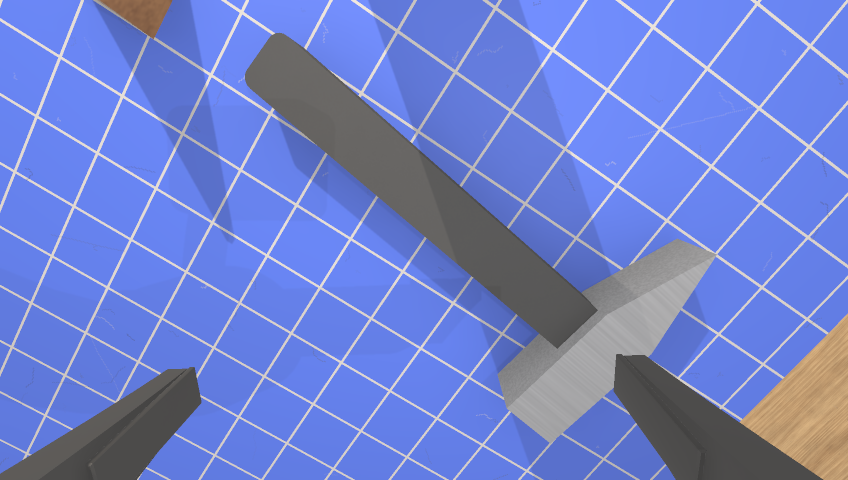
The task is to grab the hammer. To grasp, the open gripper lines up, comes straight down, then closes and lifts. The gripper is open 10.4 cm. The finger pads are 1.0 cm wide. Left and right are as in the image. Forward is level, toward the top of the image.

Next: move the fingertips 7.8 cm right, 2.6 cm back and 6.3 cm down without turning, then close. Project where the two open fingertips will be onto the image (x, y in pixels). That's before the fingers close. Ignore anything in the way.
(477, 353) and (733, 345)

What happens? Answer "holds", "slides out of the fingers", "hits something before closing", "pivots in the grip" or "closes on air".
closes on air
